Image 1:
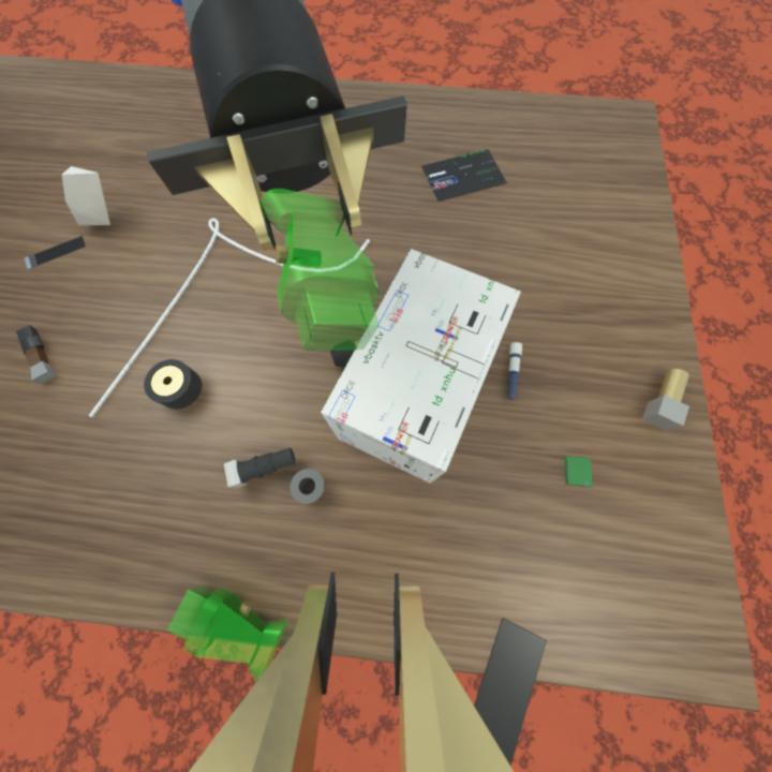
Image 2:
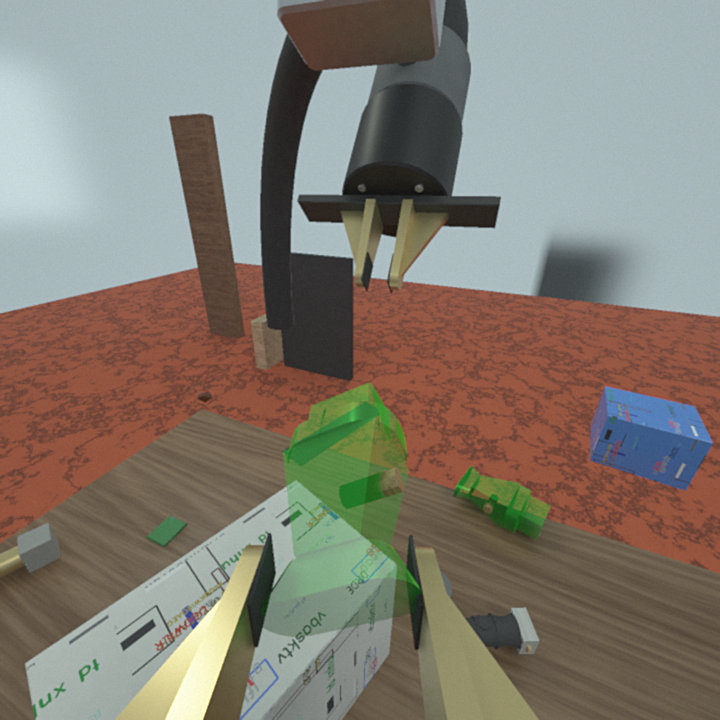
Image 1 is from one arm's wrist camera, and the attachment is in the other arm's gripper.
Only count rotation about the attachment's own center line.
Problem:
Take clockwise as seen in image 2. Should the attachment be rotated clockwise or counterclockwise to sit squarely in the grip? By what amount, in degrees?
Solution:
27.4° clockwise
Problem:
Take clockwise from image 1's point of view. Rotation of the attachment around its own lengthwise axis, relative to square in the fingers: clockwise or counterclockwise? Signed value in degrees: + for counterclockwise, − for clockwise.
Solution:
-27.4
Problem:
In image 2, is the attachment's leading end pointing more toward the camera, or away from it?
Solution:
Away
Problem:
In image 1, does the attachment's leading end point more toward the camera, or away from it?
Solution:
Toward
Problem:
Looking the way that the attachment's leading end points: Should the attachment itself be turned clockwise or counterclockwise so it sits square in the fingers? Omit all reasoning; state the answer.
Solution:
Clockwise
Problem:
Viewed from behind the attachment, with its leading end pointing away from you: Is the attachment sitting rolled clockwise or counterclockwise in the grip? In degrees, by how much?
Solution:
27.4° counterclockwise
